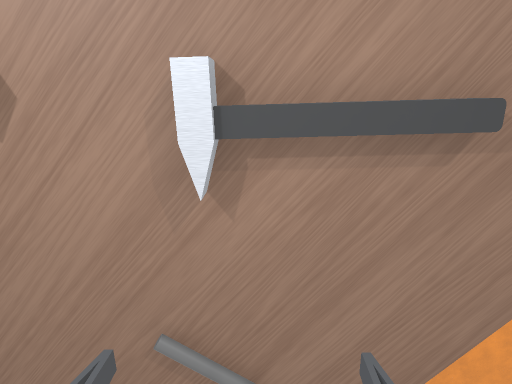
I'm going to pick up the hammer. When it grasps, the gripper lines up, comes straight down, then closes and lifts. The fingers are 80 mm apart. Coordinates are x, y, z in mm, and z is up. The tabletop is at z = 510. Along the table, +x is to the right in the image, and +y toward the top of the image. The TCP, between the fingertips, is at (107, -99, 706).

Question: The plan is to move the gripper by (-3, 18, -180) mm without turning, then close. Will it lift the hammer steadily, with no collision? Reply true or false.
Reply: false

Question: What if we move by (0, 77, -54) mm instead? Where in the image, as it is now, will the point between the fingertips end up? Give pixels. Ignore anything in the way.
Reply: (244, 110)

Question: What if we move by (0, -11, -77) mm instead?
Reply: (248, 267)

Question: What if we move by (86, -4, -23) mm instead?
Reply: (461, 328)

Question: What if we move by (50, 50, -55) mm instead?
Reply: (357, 173)
